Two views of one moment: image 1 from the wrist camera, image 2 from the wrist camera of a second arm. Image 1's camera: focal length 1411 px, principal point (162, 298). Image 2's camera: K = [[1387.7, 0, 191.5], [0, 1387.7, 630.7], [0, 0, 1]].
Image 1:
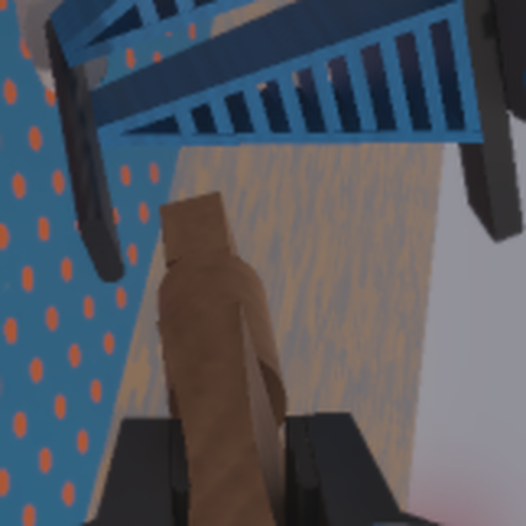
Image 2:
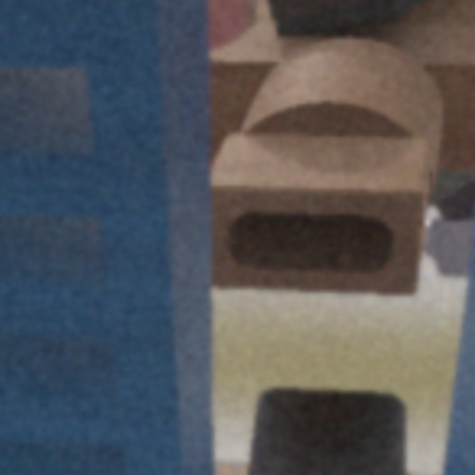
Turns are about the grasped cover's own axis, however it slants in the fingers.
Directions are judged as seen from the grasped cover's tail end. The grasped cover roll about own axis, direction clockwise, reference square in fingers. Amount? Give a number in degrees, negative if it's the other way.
-13
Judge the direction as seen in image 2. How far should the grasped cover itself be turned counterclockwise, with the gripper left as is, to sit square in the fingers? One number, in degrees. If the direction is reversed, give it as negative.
13
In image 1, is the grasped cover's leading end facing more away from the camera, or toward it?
away
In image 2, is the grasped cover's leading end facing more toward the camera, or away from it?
toward
